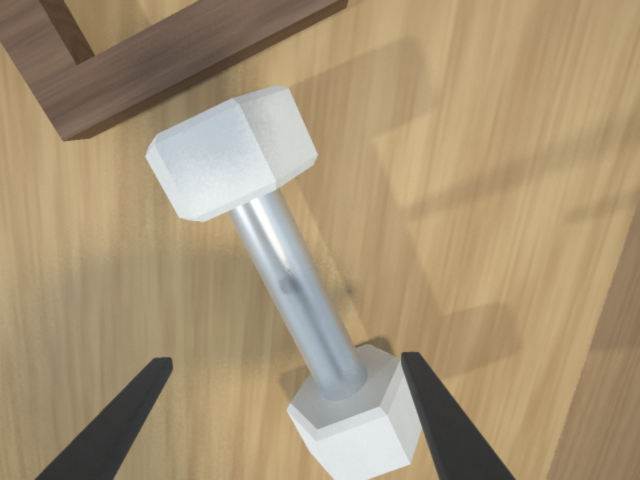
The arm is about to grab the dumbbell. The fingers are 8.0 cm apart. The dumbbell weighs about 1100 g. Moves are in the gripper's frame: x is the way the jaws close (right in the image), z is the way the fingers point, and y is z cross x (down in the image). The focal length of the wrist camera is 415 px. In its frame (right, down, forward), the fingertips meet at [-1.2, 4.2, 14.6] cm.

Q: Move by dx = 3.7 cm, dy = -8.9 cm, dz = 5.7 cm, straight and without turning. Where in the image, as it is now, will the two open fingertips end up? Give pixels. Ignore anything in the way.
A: [280, 99] and [470, 96]

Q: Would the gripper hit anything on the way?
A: Yes

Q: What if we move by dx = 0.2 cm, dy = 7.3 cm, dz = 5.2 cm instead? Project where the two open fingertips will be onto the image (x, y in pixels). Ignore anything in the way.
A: [225, 427] and [379, 424]

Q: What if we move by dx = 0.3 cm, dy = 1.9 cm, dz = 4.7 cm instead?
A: [215, 340] and [385, 337]

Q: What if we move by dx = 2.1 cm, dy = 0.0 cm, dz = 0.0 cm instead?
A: [233, 362] and [461, 356]

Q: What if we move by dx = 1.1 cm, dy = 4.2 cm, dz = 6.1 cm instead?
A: [243, 366] and [396, 362]

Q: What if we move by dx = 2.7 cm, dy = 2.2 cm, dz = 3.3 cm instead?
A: [265, 362] and [446, 358]

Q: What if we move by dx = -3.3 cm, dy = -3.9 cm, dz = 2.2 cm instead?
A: [91, 240] and [306, 236]
